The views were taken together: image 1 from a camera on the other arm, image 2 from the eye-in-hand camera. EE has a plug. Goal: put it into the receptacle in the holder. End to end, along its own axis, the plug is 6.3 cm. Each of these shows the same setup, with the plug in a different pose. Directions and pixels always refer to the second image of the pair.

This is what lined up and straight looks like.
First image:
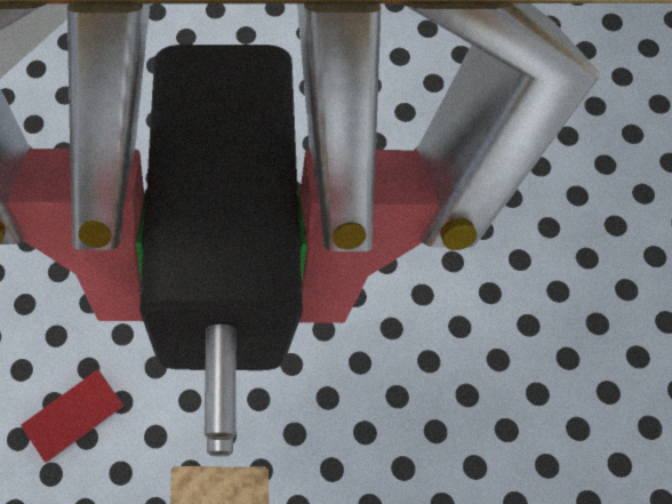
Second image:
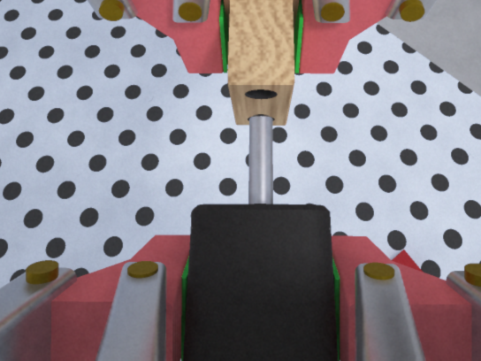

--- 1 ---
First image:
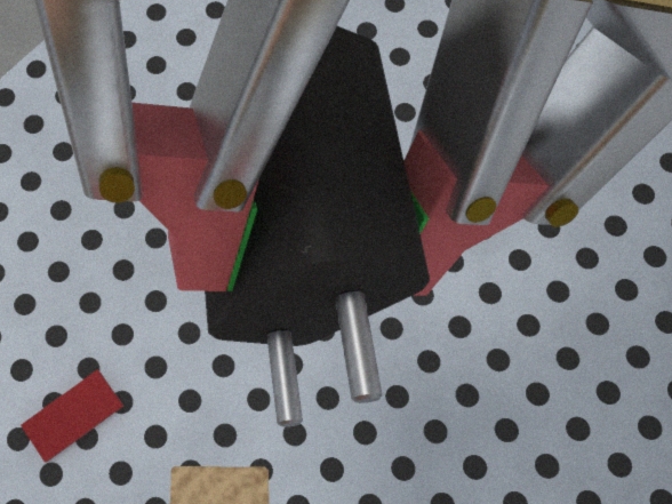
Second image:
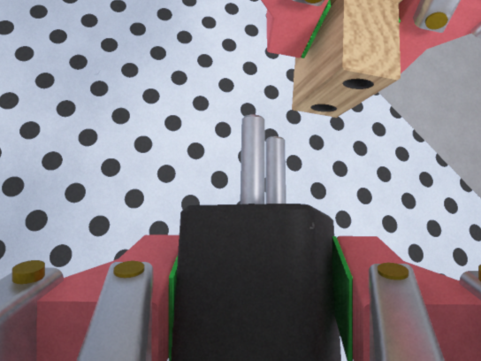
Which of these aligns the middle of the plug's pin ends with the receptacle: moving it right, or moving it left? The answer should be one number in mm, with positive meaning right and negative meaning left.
15.5
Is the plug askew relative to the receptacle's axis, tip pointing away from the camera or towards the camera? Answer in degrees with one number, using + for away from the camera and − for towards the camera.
-1
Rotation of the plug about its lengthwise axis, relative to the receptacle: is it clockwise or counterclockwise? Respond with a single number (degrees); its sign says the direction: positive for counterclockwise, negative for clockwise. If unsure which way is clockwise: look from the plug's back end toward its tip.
29
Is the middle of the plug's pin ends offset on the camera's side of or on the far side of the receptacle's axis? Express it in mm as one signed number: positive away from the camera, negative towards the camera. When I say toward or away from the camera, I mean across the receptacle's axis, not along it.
-5.2
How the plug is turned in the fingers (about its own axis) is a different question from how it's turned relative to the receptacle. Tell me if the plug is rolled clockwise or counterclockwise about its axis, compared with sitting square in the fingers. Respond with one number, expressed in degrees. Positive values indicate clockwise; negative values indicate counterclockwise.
-14
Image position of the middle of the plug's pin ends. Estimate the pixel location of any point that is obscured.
(265, 128)

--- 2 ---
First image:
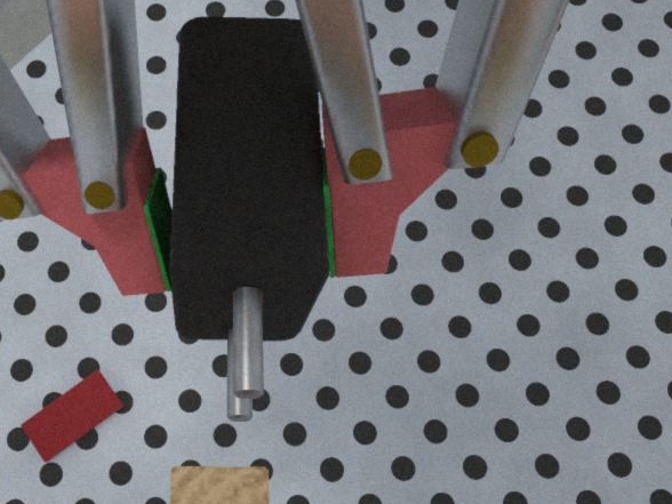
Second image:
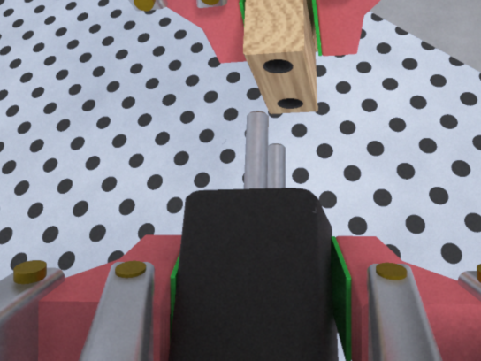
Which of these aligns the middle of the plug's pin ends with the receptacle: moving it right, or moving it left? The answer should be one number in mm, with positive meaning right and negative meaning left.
3.6
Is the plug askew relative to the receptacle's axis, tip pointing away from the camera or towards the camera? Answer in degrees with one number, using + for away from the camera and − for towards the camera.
0
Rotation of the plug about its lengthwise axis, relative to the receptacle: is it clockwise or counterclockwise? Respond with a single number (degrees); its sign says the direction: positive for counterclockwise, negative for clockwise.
2
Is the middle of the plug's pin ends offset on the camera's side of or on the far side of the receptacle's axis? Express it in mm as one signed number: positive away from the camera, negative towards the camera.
0.8
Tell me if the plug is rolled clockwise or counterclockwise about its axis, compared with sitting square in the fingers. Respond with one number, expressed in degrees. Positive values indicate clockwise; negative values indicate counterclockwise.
-13
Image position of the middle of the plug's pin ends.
(267, 131)

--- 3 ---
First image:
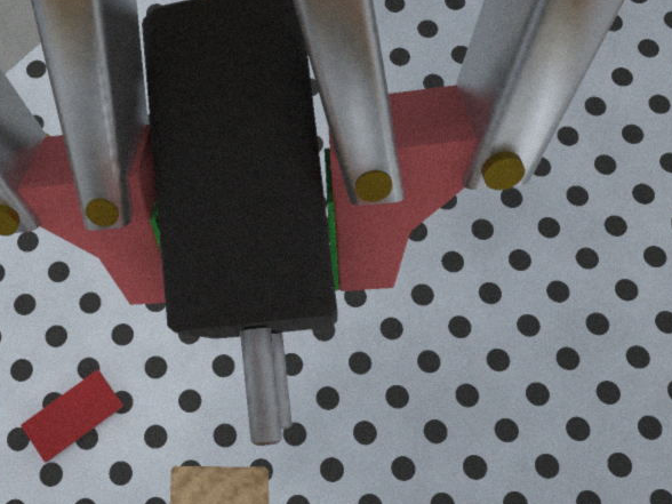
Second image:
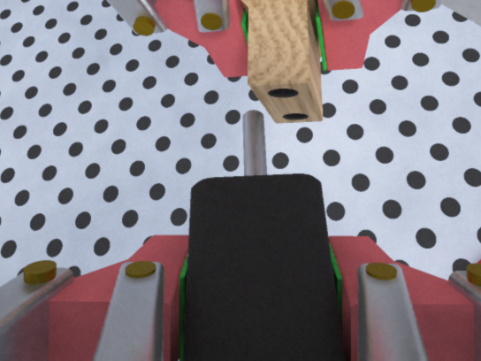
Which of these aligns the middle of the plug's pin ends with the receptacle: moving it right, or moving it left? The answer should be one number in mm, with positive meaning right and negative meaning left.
8.1
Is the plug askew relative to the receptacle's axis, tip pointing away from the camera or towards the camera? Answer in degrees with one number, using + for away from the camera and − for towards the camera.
15
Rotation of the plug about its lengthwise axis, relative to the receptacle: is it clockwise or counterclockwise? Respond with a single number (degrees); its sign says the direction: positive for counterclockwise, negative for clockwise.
-11
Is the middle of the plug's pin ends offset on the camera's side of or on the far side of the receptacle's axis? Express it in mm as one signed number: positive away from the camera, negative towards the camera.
1.8
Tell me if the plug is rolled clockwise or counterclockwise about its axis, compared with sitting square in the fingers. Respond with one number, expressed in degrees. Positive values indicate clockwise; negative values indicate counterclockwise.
0
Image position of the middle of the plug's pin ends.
(253, 136)
